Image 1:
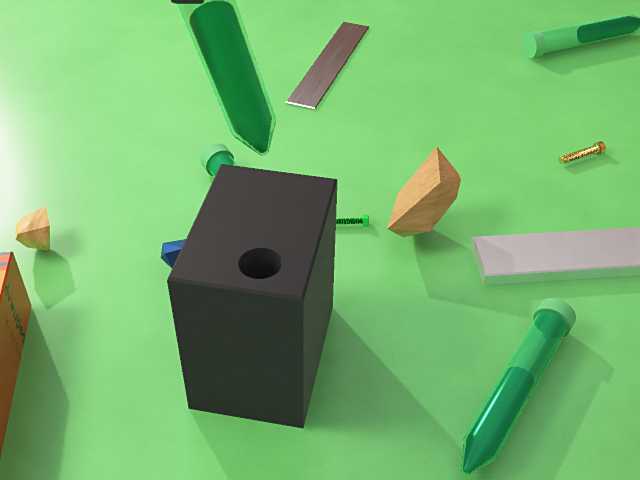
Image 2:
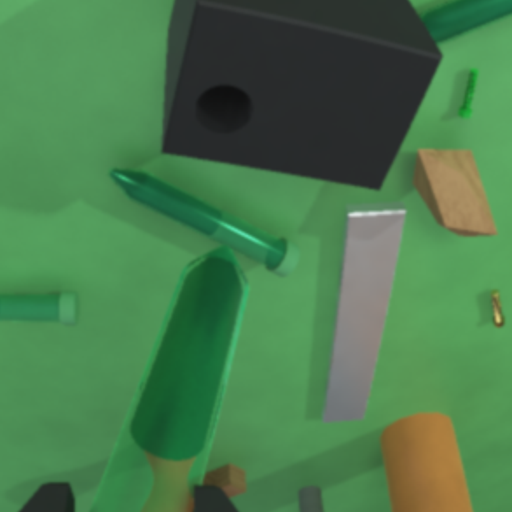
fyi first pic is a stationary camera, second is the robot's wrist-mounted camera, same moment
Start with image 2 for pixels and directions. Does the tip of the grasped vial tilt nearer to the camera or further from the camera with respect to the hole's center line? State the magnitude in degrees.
13° further

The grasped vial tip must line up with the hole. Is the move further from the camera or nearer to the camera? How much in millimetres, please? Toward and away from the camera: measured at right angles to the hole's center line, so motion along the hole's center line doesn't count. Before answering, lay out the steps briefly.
Image 2: tip at (224, 251), hole at (223, 109)
Image 1: tip at (263, 151), hole at (260, 263)
Let g be the gap along the axis, d the offset away from image 2's camera, and s the offset to the right in image 2
s ≈ -1.7 mm
In image 2 it looks 25.6 mm out along the axis: 0.56 g + 0.83 d + 0.01 s = 25.6
In image 1 it looks 29.1 mm out along the axis: 0.71 g + 0.7 s = 29.1
Solving: g = 42.7 mm, d = 2.1 mm
So: 2.1 mm nearer

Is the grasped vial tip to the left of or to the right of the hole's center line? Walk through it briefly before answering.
Tip at (224, 251), hole at (223, 109)
Gap along the axis ≈ 42.5 mm
Pushed straight in, it lands at (217, 118)
Its miss has a component of 7.4 px to the left
Scale that way ≈ 4.38 px/mm
Offset = 7.4 / 4.38 = 1.7 mm
So: left

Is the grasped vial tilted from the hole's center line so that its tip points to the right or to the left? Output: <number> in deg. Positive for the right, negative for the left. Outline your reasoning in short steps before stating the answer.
Tip at (224, 251)
50 mm back along its center line: (158, 464)
If it were straight, that would be at (235, 511)
The difference has a component of 71.9 px to the left
At about 7.57 px/mm, that's 71.9 / 7.57 = 9.5 mm
Its rear end leans asin(9.5 / 50) = 11° that way, so its tip points to the right
So: 11
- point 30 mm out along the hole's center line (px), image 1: (256, 185)
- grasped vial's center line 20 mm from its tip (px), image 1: (243, 97)
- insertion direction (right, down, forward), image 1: [-0.01, 0.73, 0.68]
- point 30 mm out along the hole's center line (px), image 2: (230, 196)
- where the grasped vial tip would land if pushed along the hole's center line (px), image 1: (268, 266)

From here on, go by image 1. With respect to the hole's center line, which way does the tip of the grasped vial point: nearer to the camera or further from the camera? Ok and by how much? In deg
11° further
